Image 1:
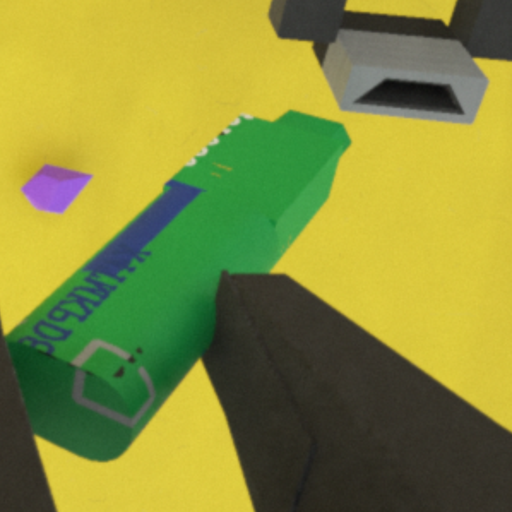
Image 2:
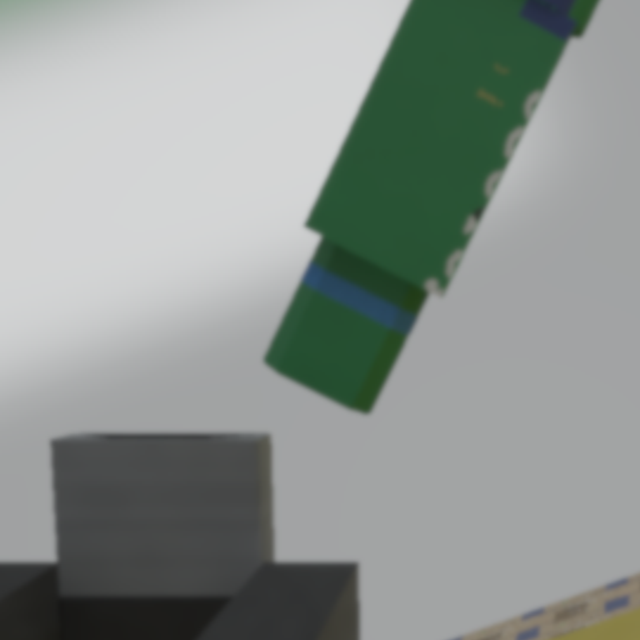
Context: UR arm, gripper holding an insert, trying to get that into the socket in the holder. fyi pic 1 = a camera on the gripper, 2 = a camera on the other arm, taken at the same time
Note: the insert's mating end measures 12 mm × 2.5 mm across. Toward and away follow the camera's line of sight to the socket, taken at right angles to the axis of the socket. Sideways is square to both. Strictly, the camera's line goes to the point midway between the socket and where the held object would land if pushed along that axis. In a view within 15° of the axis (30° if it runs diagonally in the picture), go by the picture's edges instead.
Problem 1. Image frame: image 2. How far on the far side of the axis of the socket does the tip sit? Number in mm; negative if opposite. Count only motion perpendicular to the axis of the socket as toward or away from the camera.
1.6

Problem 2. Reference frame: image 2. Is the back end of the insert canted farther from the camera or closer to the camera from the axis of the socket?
closer

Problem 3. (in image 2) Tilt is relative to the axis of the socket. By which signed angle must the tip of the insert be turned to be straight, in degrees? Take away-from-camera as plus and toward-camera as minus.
-7°

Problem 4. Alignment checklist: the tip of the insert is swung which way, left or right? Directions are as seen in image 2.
left

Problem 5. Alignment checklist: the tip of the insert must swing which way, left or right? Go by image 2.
right

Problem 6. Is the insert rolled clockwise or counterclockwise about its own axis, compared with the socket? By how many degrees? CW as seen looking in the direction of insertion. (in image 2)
2° counterclockwise
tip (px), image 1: (314, 123)
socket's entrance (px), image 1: (412, 95)
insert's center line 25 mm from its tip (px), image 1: (258, 184)
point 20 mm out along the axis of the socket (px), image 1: (450, 157)
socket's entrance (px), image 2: (163, 436)
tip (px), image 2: (314, 390)
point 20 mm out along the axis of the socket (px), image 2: (155, 222)
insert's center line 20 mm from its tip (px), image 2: (403, 205)
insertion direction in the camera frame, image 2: [0.00, 0.99, 0.15]
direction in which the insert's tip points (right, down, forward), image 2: [-0.46, 0.88, 0.15]
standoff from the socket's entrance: 4.2 mm
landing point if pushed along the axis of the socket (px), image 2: (315, 432)
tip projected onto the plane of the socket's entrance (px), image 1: (310, 111)
